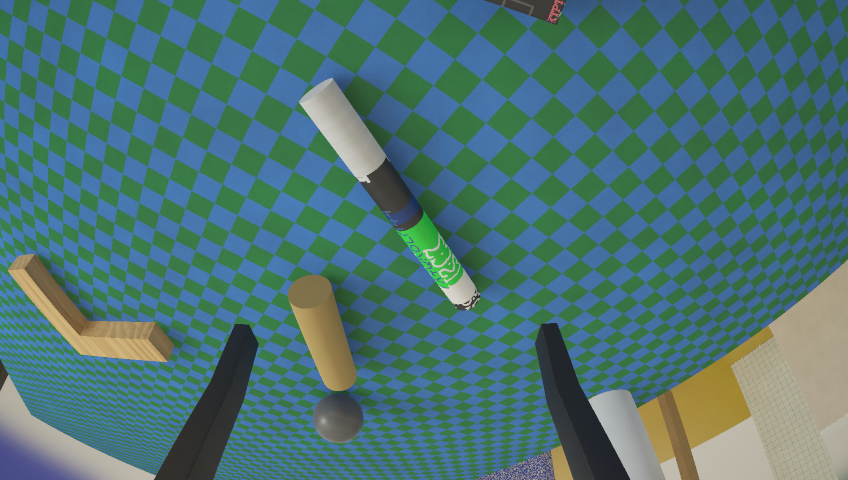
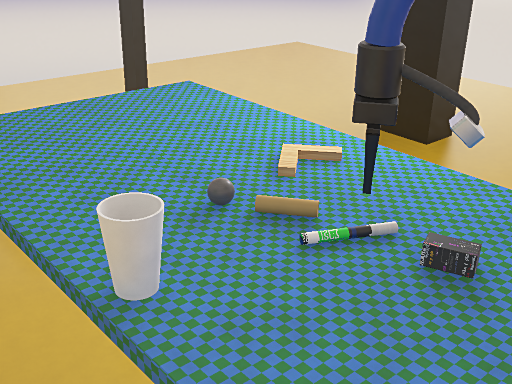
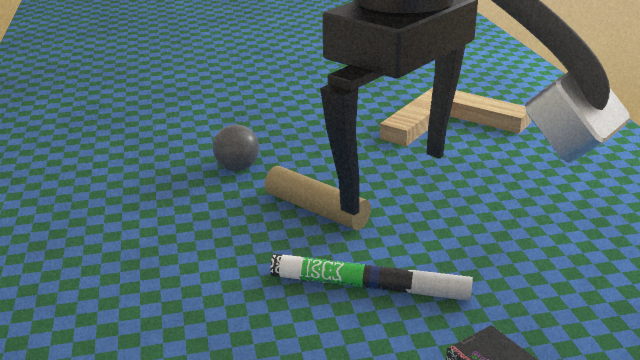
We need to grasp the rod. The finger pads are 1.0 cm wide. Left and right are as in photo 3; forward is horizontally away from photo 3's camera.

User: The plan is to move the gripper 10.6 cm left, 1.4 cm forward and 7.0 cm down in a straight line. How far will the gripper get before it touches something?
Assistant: All the way
